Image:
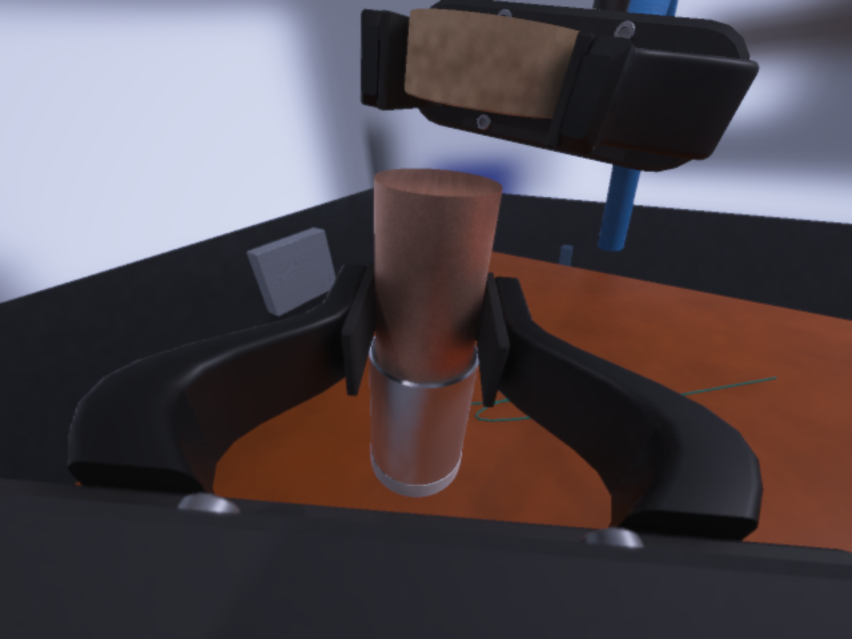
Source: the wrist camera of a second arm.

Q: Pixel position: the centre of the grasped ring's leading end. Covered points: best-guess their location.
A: (484, 102)
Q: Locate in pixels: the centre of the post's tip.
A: (438, 180)
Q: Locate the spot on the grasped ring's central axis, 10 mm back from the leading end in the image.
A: (496, 43)
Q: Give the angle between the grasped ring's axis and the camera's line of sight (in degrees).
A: 86
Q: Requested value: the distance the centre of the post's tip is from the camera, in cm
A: 7.3 cm
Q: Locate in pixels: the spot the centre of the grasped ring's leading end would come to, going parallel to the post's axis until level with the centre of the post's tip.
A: (475, 169)
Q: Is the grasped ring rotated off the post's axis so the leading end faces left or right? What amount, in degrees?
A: 4° left
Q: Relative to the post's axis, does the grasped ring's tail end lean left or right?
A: Right
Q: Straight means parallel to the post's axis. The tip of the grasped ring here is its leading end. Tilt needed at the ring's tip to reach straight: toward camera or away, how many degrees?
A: Toward, 4°
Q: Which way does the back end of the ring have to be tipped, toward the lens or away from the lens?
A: Away from the lens
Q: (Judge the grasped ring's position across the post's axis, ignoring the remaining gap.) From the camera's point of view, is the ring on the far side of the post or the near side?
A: The far side
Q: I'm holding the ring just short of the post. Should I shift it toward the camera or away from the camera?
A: I should shift it toward the camera.
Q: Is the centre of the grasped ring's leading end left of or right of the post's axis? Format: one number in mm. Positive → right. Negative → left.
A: +7.6
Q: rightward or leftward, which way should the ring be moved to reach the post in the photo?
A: leftward
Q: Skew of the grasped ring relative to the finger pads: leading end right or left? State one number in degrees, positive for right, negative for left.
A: 0
